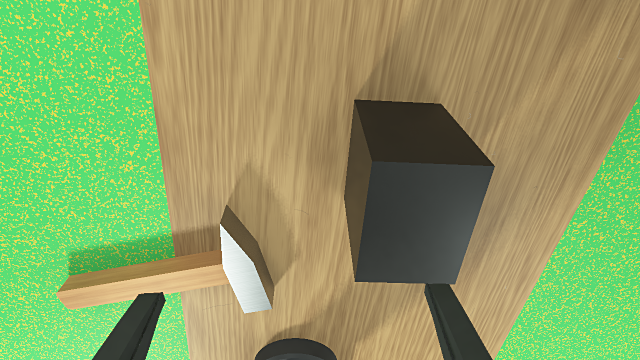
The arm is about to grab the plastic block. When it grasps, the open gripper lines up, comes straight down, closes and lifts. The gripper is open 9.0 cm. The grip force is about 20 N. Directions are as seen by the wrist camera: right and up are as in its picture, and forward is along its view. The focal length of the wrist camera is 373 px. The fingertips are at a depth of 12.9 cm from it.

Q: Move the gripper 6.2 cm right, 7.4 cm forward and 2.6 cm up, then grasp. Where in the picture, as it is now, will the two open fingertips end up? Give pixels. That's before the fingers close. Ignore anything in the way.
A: [336, 206] and [501, 200]

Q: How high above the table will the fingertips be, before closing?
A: 7.6 cm

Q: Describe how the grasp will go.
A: It's held firmly, and lifts cleanly.
